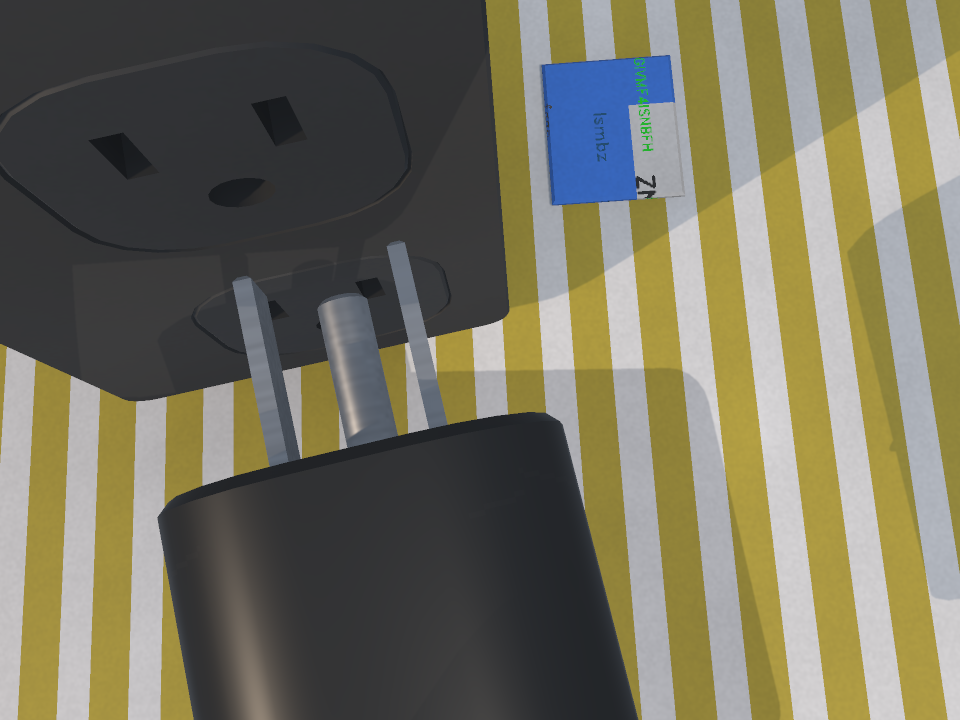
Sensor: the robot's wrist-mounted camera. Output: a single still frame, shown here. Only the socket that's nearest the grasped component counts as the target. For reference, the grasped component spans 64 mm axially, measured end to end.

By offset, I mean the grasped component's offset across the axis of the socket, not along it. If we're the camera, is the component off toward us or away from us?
away from us
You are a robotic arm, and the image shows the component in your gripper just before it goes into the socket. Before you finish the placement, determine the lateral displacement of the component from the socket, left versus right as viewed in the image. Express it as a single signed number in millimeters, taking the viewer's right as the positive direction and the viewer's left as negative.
+7.5 mm
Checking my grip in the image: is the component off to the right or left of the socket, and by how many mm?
Right, 7.5 mm
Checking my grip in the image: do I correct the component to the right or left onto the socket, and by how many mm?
Left, 7.5 mm
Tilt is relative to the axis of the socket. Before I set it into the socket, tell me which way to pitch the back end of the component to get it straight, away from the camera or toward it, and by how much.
Toward the camera by 3°
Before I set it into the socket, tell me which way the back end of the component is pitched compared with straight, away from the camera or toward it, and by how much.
Away from the camera by 3°
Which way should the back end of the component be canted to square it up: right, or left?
It should be canted left.
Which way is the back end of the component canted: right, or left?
It's canted right.
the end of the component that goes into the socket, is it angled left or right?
left
